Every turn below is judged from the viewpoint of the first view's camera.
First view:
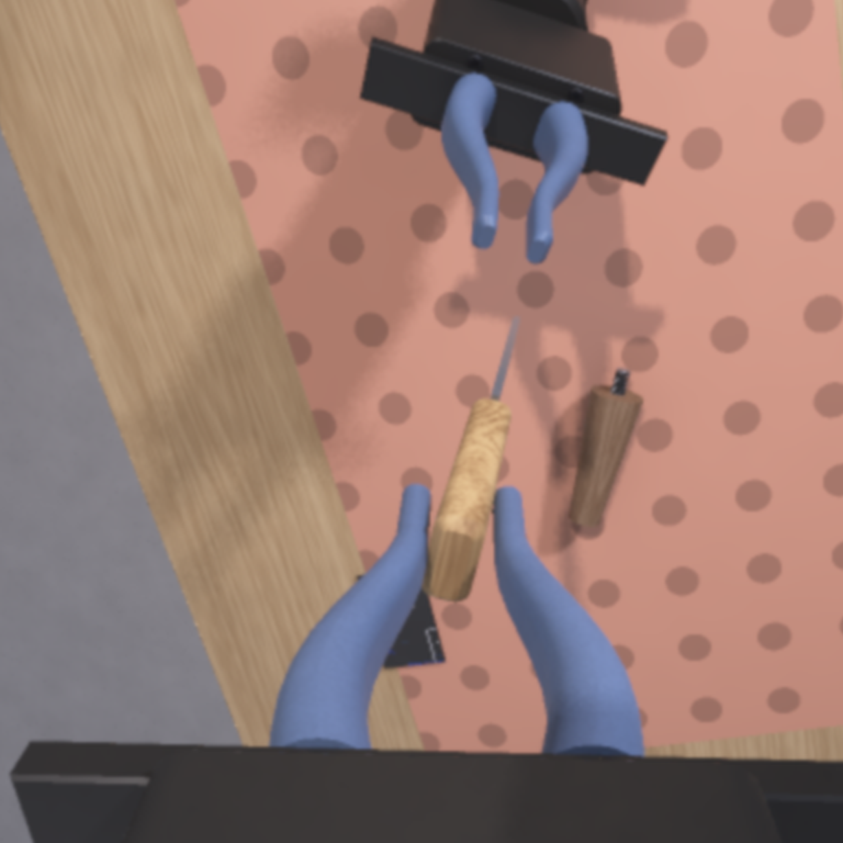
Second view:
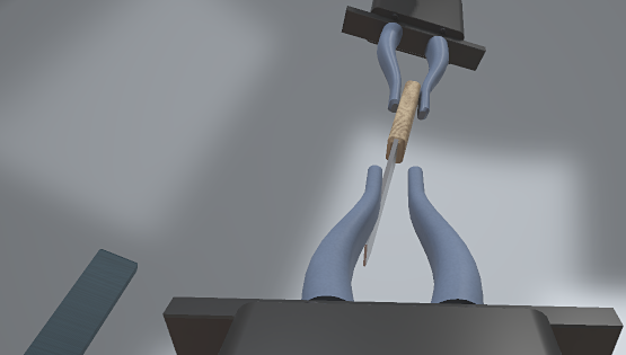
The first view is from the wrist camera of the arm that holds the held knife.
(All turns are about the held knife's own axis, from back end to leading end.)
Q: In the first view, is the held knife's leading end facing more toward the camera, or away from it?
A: away
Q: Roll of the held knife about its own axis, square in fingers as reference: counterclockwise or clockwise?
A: clockwise
